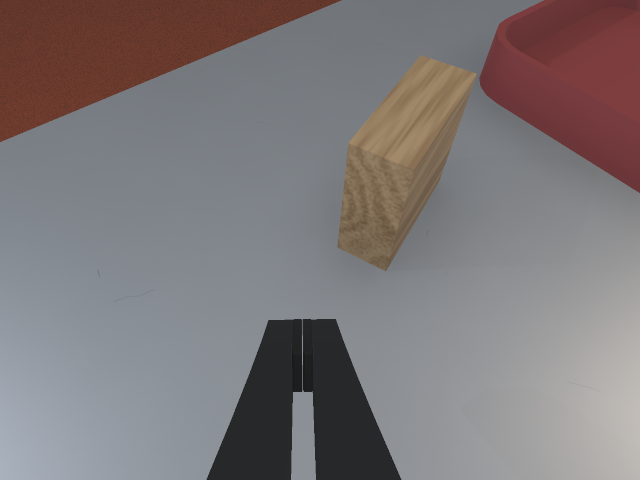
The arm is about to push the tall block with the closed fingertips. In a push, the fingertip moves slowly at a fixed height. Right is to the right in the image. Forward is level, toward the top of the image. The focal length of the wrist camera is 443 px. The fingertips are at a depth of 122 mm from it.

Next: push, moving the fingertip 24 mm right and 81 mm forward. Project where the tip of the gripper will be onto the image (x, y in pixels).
(369, 139)

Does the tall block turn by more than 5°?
Yes.

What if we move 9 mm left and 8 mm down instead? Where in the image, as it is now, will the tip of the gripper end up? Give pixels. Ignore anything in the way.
(273, 347)

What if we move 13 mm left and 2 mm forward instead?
(254, 330)
